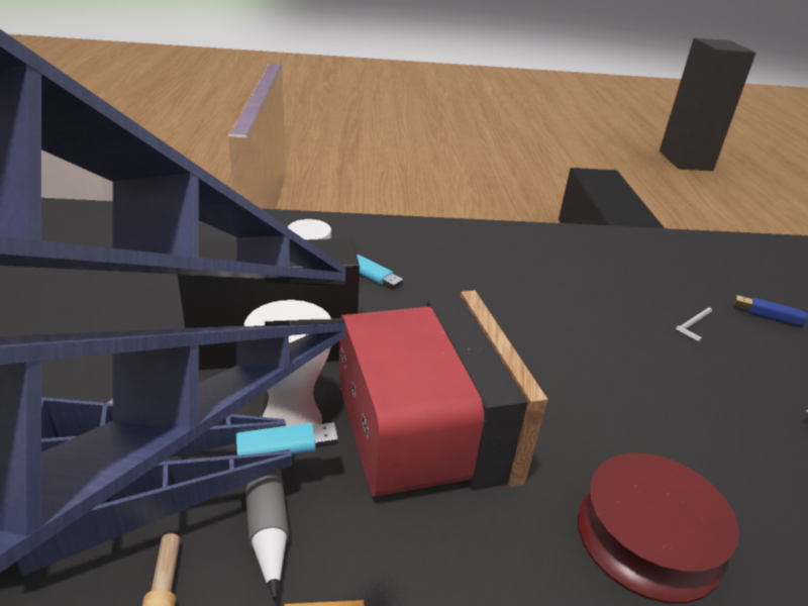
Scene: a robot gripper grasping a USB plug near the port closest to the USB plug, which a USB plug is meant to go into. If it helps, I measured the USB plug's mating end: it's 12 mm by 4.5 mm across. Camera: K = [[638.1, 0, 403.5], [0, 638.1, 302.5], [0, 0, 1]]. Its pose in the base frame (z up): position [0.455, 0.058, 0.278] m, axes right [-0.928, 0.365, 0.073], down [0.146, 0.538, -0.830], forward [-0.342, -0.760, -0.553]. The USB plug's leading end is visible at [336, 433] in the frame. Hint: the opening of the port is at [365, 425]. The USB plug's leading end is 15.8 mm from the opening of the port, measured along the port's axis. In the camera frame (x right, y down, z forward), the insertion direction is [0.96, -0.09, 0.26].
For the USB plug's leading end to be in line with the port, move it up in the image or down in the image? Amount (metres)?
0.002 m up
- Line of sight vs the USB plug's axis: 84°

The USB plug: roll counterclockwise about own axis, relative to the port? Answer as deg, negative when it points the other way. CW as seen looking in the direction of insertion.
-1

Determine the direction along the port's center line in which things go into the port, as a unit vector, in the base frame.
[-0.99, 0.10, 0.00]
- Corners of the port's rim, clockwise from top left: [362, 414], [367, 430], [367, 437], [362, 420]

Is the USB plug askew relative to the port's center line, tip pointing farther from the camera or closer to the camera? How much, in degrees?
2° closer

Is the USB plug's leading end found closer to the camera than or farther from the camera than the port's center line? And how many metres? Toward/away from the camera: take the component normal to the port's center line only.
Can't tell exactly from this view: somewhere between 0.008 m closer and 0.005 m farther. A closer look or another angle would help.

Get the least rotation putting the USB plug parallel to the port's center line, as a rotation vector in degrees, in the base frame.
[0, -2, 2]
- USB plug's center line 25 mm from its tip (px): [288, 440]

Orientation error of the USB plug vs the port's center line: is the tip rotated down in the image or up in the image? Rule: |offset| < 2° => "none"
none
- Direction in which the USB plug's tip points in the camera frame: [0.97, -0.10, 0.23]

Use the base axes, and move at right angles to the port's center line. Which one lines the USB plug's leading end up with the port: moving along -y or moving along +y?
-y

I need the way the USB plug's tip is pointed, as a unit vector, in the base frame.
[-0.99, 0.13, 0.03]
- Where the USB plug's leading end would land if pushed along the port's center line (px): [365, 429]
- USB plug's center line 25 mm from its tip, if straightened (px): [288, 440]
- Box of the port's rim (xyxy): [362, 414, 367, 437]
